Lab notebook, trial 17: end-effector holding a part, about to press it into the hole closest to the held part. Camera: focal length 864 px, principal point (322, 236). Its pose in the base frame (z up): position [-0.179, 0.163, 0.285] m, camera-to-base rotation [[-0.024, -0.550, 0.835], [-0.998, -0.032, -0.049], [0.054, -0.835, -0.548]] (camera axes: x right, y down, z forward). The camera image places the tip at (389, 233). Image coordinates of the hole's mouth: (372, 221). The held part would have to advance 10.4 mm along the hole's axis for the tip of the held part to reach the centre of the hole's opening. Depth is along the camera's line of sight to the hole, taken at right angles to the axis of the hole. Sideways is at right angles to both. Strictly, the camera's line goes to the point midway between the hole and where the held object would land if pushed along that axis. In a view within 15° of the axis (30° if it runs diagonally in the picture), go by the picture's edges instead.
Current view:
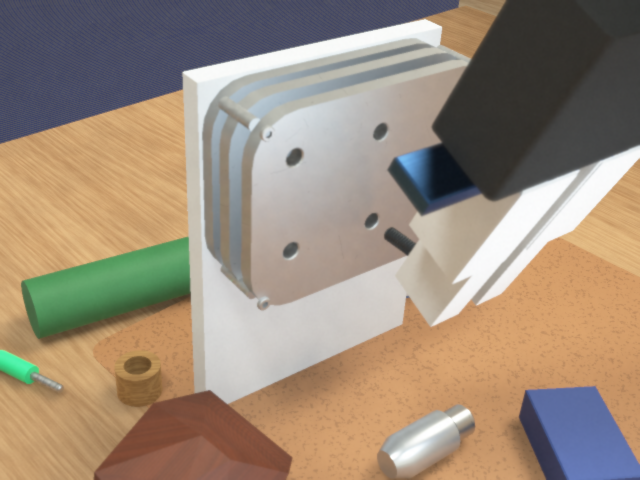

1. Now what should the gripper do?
It's lined up and straight, so guide it straight in.

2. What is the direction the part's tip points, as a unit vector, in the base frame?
[0.82, 0.58, 0.00]

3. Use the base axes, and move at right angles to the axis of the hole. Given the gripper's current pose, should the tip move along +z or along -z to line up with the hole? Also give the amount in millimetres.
0.0 mm

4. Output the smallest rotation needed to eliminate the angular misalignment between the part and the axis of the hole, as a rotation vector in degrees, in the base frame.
[0, 0, 0]

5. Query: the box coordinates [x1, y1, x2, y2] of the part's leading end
[383, 226, 394, 239]

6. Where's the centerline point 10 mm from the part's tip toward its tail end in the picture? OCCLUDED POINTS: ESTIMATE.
(406, 245)

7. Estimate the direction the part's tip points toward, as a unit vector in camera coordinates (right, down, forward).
[-0.60, -0.47, 0.65]

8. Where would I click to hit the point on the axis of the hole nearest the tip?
(389, 233)

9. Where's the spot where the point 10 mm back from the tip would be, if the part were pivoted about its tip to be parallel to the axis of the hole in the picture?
(406, 245)

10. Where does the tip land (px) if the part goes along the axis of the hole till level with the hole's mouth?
(372, 221)

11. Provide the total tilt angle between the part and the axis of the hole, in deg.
0°
